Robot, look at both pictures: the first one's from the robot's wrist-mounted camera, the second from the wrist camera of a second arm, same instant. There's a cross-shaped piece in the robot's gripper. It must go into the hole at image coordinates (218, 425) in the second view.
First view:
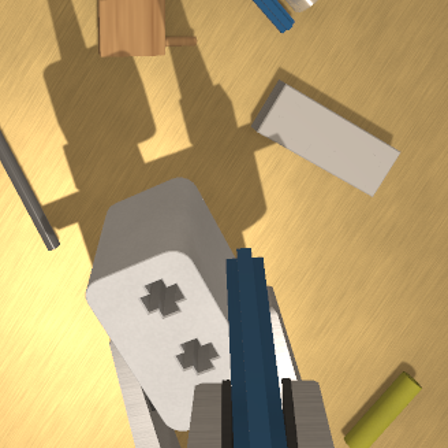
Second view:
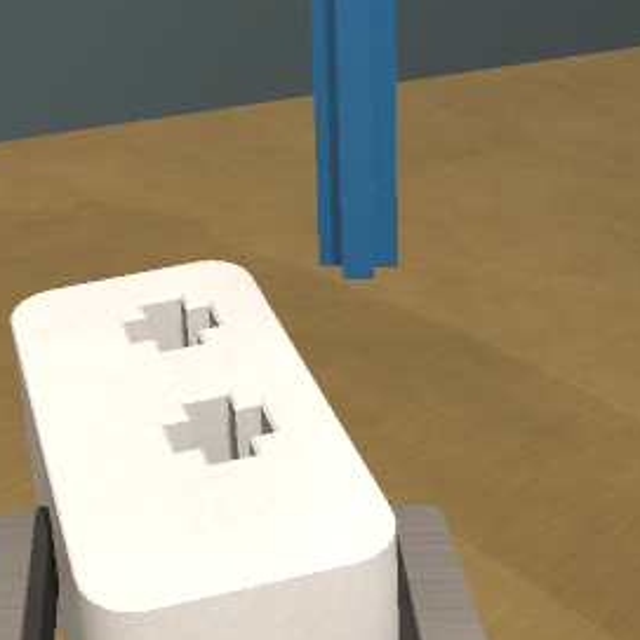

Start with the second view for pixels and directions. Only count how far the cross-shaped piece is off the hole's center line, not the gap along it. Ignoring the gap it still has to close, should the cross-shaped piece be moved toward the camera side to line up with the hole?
Yes
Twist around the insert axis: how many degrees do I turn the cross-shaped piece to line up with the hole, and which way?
22°, counterclockwise
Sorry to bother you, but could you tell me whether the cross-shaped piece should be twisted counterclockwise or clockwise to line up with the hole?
Counterclockwise
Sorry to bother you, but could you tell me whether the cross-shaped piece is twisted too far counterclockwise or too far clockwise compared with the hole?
Clockwise
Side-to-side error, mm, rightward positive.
14.1 mm
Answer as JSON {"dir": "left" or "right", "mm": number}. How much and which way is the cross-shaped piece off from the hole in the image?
{"dir": "right", "mm": 14.1}
